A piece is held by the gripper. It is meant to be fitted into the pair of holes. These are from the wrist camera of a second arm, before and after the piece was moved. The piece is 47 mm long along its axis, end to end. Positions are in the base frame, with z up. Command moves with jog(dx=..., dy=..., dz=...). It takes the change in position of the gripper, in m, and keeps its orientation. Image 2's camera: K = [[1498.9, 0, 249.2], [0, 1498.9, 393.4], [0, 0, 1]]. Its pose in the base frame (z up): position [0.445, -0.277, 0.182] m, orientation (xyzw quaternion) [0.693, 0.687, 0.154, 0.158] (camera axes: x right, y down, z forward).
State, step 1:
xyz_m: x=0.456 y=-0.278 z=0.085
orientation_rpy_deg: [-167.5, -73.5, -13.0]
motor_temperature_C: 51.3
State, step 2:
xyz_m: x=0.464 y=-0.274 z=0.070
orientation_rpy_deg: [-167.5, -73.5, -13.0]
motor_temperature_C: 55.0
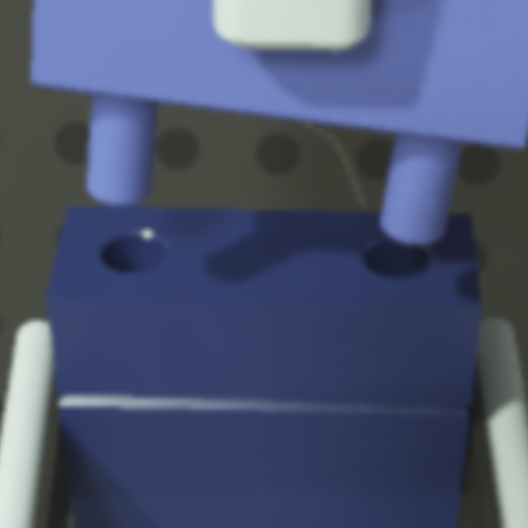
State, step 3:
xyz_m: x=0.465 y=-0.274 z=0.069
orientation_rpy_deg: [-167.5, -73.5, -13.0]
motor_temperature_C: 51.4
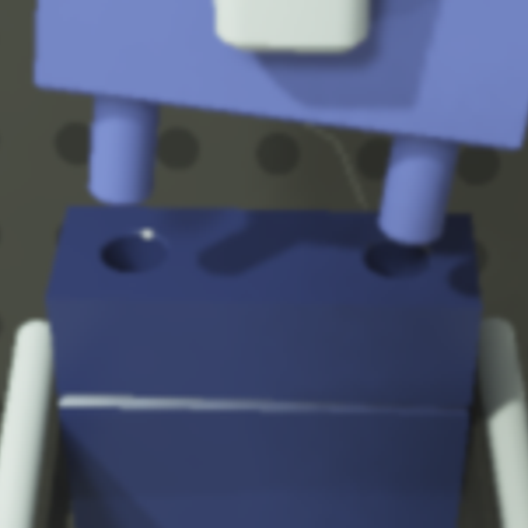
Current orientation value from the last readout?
[-167.5, -73.5, -13.0]

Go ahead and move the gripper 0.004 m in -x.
jog(dx=-0.004, dy=0.000, dz=0.000)
